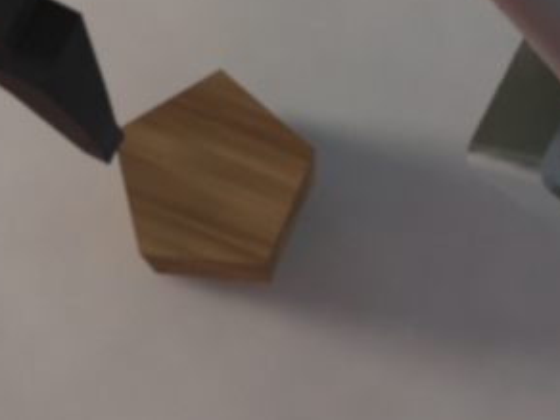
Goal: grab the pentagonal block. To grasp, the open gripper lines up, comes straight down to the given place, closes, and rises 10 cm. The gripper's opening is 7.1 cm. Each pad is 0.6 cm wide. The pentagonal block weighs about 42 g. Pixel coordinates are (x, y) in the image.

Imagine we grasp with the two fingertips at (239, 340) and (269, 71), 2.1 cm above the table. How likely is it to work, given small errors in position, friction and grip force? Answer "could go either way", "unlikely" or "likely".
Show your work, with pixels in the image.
Way in: clear.
The fingers overlap it by 2.2 cm from their tips.
Width at the pads: 4.1 cm
Once gripped, the pads press on it about 20° from head-on.
Weight: about 42 g
Center of mass: (215, 187), 1.0 cm horizontally from the middle of where it's gripped
The pads can hold that.
Answer: likely
